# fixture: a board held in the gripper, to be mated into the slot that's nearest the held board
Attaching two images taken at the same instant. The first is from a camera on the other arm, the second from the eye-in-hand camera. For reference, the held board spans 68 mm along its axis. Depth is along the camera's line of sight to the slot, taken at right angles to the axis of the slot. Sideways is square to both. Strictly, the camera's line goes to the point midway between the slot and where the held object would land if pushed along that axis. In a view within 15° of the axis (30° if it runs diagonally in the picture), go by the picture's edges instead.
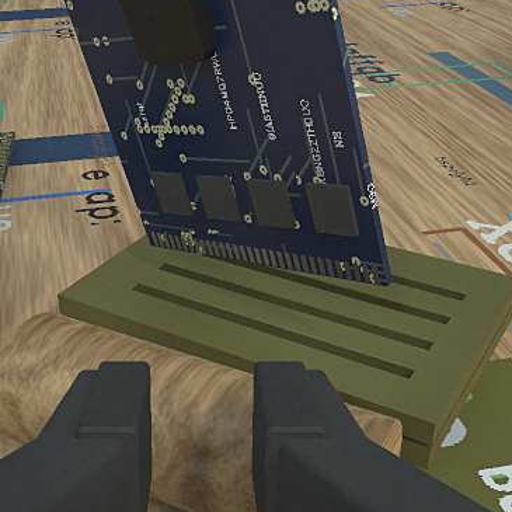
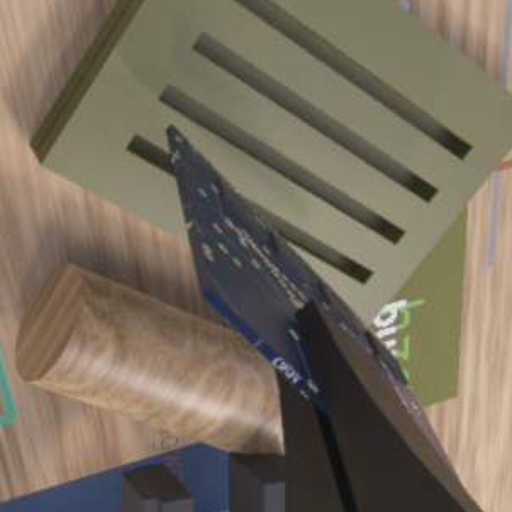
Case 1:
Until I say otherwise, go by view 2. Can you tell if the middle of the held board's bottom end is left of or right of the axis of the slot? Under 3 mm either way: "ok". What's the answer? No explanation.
ok
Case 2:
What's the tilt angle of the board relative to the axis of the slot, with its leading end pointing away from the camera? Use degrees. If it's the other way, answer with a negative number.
13
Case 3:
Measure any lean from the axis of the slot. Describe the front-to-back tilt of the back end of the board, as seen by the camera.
Leaning toward the camera
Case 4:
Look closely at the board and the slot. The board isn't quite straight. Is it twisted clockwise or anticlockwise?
clockwise
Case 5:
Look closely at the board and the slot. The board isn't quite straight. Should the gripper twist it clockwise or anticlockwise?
anticlockwise
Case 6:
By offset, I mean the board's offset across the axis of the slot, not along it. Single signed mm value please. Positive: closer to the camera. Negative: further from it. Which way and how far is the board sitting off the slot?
1.5
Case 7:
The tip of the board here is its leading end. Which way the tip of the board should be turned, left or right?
It should be turned to the left.
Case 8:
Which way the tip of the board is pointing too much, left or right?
It points too much to the right.
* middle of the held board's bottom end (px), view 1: (255,262)
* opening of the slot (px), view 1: (260,325)
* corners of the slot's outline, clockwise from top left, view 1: (130,288), (138,282), (414,369), (408,378)
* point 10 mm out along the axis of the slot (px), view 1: (261,284)
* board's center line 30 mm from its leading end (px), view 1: (214,120)
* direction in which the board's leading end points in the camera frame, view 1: [0.28, 0.84, 0.47]
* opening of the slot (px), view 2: (259,215)
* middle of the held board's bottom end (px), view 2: (283,244)
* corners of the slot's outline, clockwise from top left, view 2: (135,134), (373,272), (364,284), (126,149)
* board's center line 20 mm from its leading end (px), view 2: (302,290)
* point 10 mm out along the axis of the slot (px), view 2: (279,236)
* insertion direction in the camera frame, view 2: [-0.26, -0.51, 0.82]
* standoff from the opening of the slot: 14.9 mm
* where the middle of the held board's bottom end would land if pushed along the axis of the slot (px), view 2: (253,212)
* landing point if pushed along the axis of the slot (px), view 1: (254,323)
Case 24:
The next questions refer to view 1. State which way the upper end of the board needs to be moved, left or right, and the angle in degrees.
Right, 15 degrees
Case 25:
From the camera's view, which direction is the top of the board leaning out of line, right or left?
Left
